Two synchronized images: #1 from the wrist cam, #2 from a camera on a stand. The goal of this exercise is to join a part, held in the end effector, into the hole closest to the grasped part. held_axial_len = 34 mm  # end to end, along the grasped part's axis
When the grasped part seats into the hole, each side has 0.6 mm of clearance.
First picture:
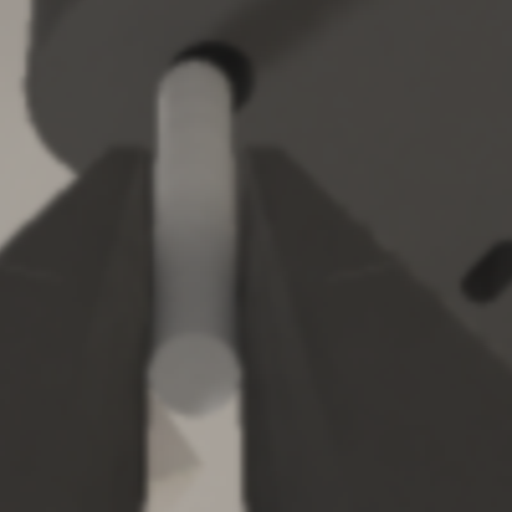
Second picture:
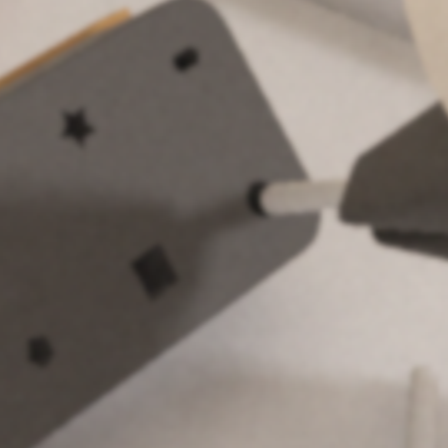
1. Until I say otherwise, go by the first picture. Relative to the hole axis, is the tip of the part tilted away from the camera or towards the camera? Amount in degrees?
10 degrees away

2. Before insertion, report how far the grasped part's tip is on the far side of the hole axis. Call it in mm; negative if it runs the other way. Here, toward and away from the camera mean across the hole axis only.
0

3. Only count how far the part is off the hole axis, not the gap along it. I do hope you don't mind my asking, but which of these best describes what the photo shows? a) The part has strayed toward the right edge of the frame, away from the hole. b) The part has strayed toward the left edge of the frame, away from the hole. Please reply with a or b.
b

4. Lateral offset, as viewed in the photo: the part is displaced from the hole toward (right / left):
Left

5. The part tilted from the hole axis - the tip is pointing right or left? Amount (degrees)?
1 degree right
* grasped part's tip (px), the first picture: (194, 95)
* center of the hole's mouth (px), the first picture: (211, 80)
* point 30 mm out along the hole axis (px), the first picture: (226, 400)
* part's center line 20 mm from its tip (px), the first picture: (194, 240)
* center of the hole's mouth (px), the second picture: (261, 199)
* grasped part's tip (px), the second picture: (274, 199)
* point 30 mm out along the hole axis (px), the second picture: (395, 150)
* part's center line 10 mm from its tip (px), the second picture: (315, 195)
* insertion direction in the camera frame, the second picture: [-0.60, 0.29, 0.74]
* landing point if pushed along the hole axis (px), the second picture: (266, 202)
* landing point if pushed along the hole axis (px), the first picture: (194, 80)

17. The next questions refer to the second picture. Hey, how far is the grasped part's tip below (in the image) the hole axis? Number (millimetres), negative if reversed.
1

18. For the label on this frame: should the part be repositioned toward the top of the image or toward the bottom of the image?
Top
